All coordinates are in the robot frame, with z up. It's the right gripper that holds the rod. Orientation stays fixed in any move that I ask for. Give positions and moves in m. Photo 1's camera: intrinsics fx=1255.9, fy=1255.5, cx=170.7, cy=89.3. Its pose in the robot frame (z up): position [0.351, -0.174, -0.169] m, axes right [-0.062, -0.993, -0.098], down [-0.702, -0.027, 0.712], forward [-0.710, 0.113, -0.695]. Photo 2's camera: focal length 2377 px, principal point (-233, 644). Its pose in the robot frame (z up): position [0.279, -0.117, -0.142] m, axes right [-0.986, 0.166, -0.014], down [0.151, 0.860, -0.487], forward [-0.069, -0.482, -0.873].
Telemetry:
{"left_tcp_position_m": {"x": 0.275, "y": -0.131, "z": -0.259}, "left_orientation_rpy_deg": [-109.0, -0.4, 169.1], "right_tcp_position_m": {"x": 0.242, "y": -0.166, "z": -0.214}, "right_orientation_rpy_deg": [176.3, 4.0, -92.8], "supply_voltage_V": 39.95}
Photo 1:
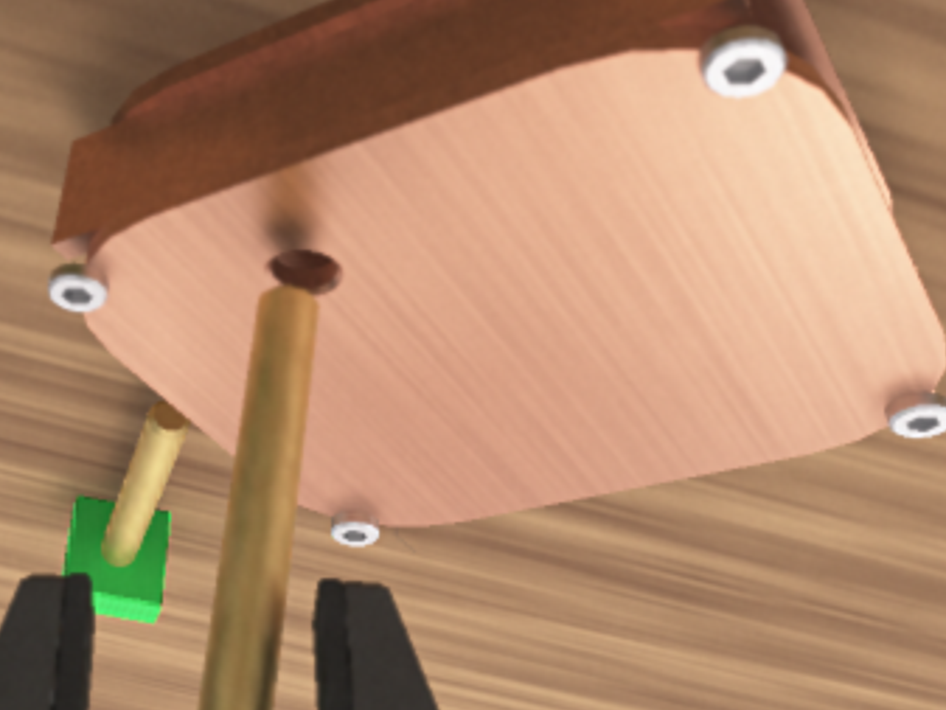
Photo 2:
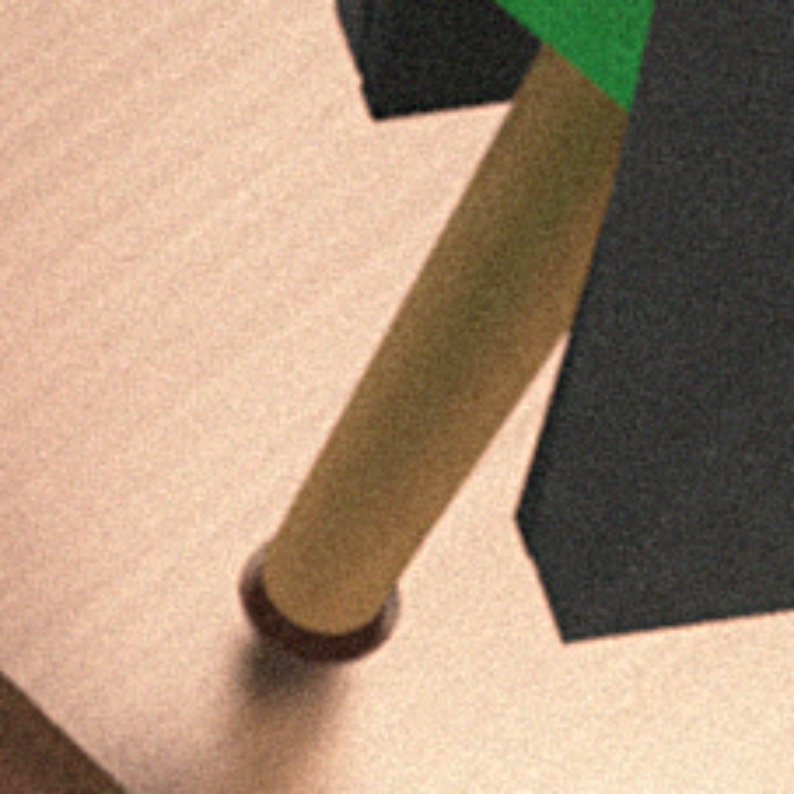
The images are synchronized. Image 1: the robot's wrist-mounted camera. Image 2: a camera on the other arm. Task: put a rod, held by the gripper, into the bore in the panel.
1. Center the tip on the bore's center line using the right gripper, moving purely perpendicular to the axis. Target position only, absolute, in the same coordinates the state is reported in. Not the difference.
{"x": 0.241, "y": -0.167, "z": -0.214}
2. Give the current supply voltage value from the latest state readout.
39.95 V
